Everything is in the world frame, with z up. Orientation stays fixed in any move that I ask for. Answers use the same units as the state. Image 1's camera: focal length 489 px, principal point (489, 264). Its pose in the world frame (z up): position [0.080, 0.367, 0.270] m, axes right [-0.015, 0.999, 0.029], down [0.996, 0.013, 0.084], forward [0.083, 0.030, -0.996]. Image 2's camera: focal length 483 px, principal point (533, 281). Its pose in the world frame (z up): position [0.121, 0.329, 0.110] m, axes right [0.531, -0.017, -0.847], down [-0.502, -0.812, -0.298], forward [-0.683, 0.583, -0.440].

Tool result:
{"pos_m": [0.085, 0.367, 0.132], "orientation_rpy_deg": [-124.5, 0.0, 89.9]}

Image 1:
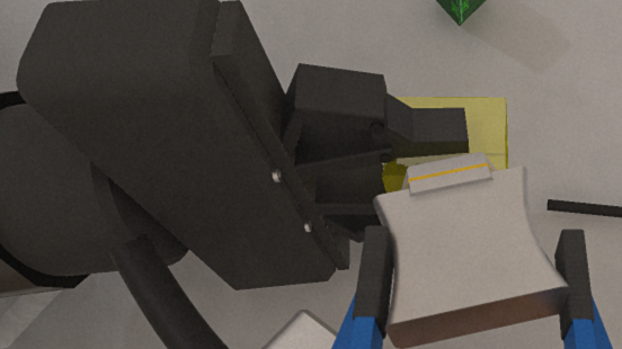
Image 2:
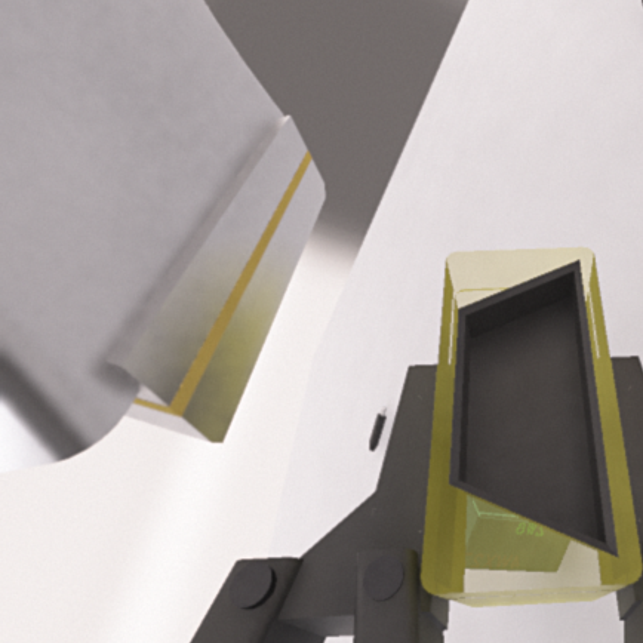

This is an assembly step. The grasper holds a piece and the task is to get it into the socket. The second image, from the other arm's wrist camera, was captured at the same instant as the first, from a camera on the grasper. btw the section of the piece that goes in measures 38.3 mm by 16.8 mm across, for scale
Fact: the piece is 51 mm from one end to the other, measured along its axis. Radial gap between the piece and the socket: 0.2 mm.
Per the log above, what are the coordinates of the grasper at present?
[0.085, 0.367, 0.132]
